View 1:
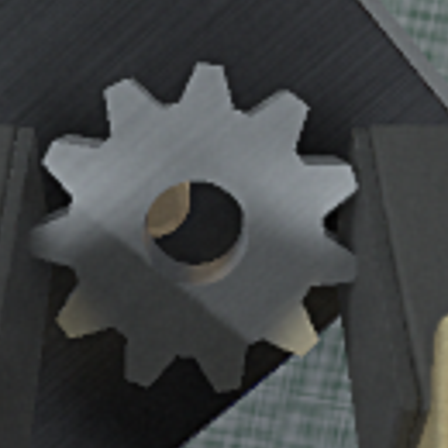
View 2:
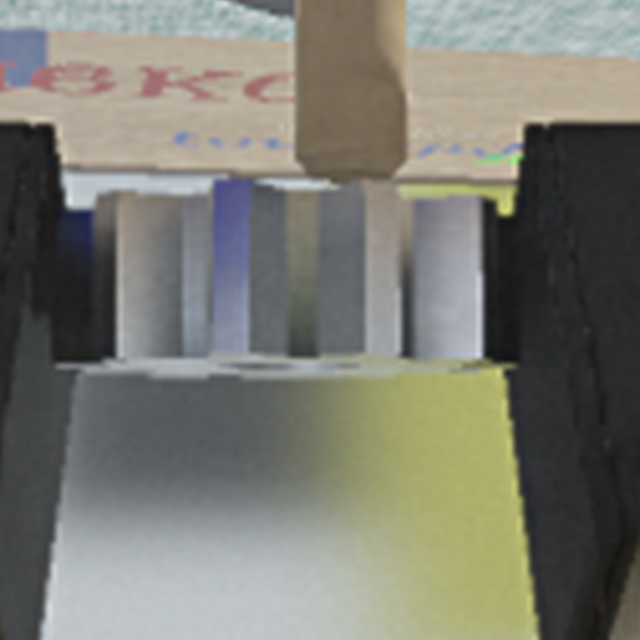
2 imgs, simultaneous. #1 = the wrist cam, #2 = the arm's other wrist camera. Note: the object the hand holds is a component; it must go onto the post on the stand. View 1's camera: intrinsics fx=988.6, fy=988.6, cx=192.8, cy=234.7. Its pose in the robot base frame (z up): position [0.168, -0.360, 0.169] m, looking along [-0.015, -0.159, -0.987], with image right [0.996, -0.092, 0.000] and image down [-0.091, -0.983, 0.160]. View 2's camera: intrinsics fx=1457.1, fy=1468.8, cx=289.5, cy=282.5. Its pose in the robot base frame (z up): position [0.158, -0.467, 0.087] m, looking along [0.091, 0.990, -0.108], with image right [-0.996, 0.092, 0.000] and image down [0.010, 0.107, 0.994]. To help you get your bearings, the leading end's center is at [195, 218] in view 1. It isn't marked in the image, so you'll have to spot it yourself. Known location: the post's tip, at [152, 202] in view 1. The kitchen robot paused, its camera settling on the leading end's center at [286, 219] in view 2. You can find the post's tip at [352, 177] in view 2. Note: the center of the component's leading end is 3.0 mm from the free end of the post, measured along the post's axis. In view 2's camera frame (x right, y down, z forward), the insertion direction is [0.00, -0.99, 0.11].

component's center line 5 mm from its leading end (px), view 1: [195, 225]
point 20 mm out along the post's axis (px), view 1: [142, 233]
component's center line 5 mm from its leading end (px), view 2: [286, 296]
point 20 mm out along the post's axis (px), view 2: [353, 485]
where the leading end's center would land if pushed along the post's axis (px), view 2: [286, 173]
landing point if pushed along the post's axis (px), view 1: [195, 213]

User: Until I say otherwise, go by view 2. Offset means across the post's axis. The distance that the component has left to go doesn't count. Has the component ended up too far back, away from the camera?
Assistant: No

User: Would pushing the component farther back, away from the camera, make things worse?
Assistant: No

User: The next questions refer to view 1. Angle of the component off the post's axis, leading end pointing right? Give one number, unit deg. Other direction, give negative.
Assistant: 0
